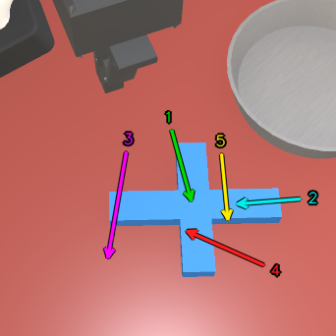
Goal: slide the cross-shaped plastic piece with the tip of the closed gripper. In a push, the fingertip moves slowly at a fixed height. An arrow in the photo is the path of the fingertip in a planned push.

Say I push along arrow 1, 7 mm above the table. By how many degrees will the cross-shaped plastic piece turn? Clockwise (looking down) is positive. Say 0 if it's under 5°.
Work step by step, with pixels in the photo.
The push goes from (171, 130) to (190, 199).
In the photo, it goes mostly down.
The center of mass is at (194, 207).
The push's line passes through the center of mass.
Pushing down, through the center of mass, slides it with almost no turn.
Answer: 0
